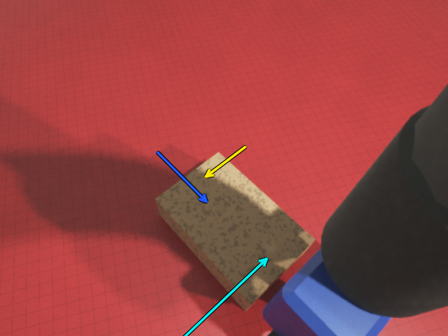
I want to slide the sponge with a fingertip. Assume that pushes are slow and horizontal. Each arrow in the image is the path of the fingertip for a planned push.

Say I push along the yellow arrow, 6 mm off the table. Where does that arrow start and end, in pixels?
From [245, 146] to [206, 176]

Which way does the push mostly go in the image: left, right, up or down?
left

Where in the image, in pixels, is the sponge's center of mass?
[231, 225]

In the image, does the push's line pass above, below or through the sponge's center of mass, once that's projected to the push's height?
Above it

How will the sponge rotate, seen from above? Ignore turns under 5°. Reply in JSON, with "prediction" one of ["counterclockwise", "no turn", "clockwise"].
{"prediction": "counterclockwise"}
